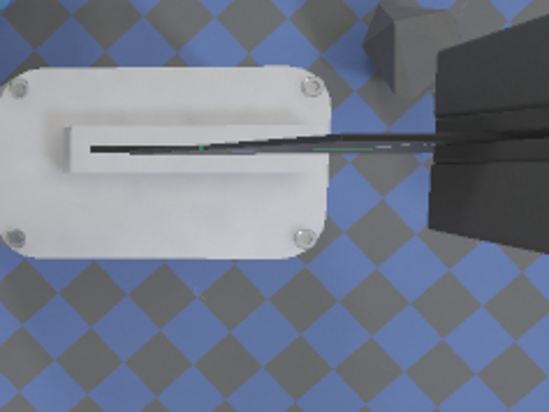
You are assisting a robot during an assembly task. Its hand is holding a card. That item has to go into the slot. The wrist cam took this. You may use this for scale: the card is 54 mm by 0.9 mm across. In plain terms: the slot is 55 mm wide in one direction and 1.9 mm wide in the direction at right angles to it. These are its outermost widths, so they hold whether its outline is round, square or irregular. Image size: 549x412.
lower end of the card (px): [262, 152]
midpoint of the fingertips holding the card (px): [517, 140]
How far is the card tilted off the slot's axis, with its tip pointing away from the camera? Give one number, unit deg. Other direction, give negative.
1
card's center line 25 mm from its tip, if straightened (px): [324, 148]
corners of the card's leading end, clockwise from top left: [135, 150], [391, 149], [391, 154], [135, 154]
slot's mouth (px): [196, 149]
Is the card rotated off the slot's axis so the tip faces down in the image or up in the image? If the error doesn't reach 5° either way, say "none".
none
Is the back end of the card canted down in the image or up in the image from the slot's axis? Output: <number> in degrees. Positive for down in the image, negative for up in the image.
0
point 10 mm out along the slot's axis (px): [211, 147]
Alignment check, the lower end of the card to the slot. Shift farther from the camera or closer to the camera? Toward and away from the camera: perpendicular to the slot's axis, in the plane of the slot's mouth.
farther
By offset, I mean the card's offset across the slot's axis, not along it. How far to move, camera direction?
5.6 mm away from the camera.
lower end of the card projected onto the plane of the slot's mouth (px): [174, 157]
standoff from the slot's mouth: 51.9 mm
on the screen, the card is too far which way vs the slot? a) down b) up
a
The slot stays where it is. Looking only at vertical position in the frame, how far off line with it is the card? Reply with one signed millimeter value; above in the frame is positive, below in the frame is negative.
-1.8 mm
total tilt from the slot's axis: 1°
